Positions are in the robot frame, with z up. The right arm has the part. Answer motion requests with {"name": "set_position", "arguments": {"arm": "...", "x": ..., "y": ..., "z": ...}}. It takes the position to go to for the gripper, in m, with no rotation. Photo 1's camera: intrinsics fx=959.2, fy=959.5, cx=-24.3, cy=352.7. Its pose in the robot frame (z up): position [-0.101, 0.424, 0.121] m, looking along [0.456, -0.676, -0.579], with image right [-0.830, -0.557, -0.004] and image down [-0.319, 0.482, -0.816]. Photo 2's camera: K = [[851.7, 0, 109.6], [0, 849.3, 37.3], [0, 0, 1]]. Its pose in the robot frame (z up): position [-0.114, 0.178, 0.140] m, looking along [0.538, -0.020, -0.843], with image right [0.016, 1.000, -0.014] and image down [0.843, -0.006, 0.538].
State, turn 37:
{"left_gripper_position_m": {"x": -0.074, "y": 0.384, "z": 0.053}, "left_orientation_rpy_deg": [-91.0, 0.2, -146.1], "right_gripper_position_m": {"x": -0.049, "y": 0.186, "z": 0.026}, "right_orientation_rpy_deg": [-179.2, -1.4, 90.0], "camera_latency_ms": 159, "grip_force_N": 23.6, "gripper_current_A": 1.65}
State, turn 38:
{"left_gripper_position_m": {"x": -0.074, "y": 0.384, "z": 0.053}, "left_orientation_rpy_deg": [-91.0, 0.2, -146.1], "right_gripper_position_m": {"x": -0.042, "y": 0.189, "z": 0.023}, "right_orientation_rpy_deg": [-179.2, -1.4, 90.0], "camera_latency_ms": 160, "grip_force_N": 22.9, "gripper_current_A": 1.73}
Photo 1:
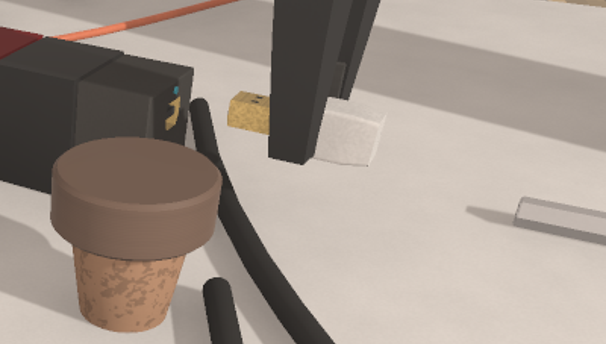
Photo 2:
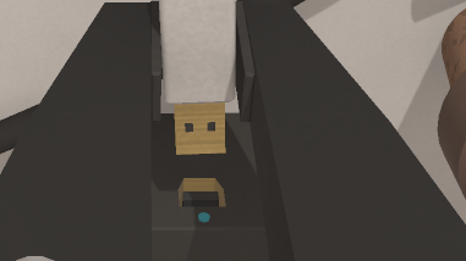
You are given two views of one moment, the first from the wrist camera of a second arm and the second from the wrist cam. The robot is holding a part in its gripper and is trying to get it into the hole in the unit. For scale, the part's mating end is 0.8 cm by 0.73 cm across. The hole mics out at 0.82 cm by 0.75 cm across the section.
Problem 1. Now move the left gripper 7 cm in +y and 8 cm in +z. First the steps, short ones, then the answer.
Now at {"x": -0.074, "y": 0.384, "z": 0.053}
Move by {"x": 0.000, "y": 0.070, "z": 0.080}
x: -0.074 + 0.000 = -0.074
y: 0.384 + 0.070 = 0.454
z: 0.053 + 0.080 = 0.133
Answer: {"name": "set_position", "arguments": {"arm": "left", "x": -0.074, "y": 0.454, "z": 0.133}}
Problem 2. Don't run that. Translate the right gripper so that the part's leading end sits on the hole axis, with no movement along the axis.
{"name": "set_position", "arguments": {"arm": "right", "x": -0.042, "y": 0.190, "z": 0.019}}
